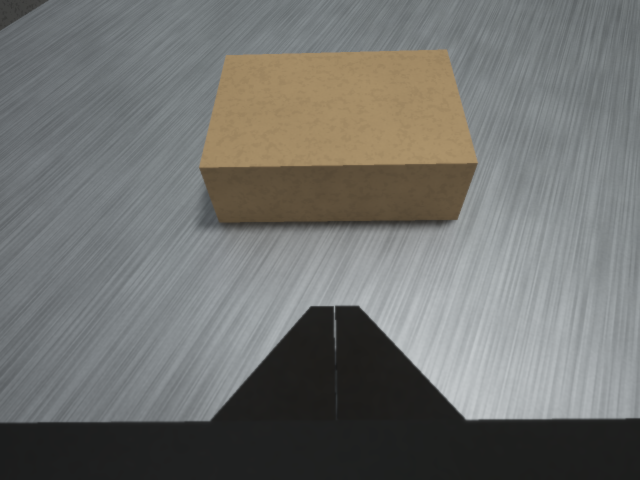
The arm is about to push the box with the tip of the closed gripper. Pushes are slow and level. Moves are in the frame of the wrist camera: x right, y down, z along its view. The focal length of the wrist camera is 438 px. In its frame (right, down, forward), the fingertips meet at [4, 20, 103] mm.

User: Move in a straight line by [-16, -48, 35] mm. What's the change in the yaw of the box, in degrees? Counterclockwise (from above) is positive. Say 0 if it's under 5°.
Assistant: -18
